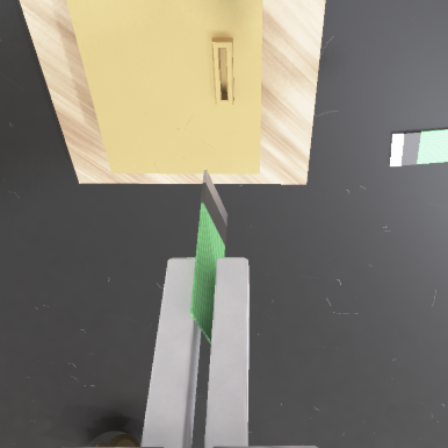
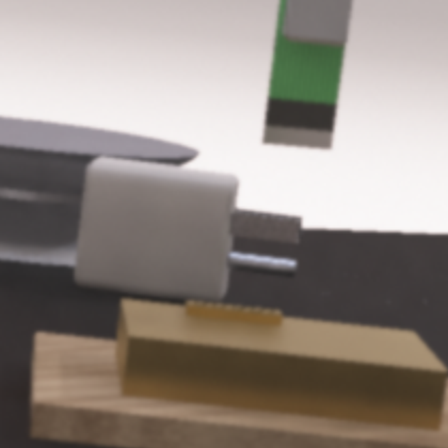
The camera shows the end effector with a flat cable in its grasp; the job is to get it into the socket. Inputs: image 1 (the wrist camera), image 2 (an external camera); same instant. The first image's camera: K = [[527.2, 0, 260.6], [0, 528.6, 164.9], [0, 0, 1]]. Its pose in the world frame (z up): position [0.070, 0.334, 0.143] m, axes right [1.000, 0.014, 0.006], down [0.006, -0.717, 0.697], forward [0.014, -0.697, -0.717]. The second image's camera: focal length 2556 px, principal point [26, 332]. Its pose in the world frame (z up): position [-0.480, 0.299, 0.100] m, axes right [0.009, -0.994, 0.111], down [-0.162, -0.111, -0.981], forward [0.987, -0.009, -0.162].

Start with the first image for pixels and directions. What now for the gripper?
Twist the flat cable 15° clockwise, as seen from its back end. Shift the flat cable 8.8 mm toward the viewer. Then push it straight in.

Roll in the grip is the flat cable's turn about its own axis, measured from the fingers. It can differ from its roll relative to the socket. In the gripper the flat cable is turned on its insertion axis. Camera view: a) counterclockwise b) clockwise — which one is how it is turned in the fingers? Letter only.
a

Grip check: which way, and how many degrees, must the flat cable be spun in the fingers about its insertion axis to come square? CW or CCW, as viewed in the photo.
CW 14°
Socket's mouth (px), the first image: [223, 75]
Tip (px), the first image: [216, 192]
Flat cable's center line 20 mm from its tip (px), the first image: [210, 262]
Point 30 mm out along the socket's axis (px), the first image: [217, 149]
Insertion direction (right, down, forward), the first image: [-0.01, -0.70, 0.72]
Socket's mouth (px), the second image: [234, 307]
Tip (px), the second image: [296, 147]
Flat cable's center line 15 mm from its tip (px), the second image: [305, 77]
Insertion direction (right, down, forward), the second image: [-0.11, 0.98, 0.16]
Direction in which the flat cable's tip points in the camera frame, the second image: [-0.11, 0.98, 0.16]
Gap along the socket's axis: 35.5 mm
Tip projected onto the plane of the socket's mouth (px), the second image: [275, 312]
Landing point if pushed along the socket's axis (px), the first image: [222, 101]
